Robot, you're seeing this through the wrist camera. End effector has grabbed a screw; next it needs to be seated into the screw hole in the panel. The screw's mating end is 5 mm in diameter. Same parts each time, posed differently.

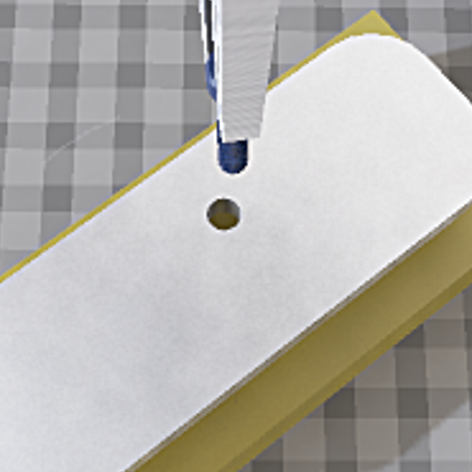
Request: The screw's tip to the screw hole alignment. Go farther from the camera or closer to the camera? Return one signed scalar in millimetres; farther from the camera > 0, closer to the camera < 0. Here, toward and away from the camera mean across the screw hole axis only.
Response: 1.7
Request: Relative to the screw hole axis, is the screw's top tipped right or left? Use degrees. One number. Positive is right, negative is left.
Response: 0
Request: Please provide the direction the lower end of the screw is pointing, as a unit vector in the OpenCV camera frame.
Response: [-0.02, 0.26, 0.96]

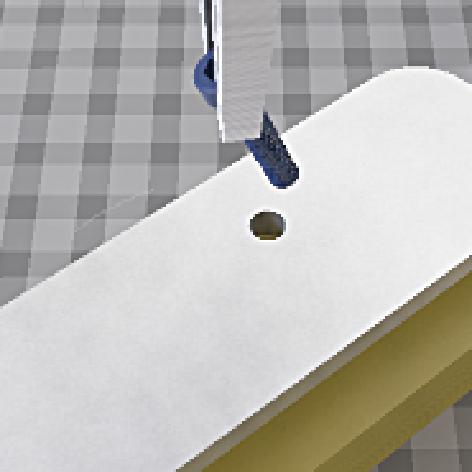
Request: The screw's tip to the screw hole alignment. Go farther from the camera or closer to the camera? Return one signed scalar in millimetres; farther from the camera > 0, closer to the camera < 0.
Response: 3.1
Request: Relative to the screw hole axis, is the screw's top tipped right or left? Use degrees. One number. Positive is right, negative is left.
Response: -20
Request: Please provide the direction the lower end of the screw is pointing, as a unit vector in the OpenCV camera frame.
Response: [0.35, 0.37, 0.86]

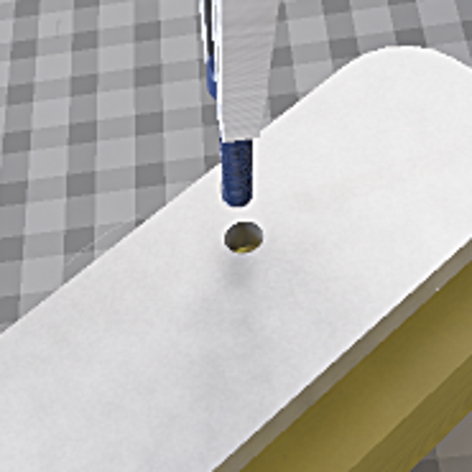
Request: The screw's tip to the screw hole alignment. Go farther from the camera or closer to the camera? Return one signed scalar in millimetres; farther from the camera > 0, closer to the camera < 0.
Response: -3.2
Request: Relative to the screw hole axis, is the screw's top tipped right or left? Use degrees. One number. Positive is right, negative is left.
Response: 7
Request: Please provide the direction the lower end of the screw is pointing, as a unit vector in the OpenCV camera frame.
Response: [0.00, 0.51, 0.86]
